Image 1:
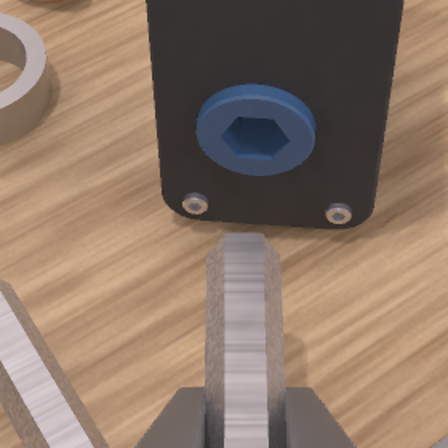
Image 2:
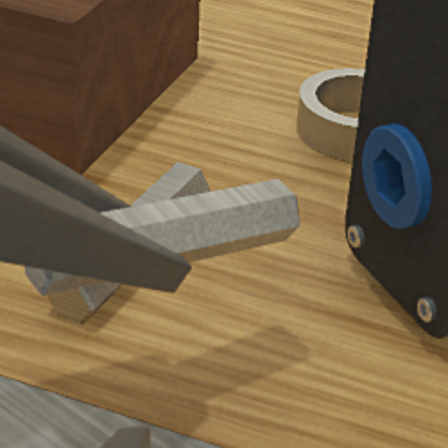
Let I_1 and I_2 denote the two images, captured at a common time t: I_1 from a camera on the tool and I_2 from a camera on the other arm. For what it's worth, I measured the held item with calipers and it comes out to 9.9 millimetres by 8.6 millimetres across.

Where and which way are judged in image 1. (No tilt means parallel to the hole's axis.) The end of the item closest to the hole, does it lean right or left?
It leans left.

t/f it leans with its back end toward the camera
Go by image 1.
true

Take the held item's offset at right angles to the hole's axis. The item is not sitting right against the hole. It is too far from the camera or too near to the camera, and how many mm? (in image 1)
Too far from the camera, by 1.4 mm.

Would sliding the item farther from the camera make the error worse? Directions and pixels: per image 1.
Yes

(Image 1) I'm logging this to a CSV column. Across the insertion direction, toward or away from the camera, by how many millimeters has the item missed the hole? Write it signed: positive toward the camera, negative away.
-1.4
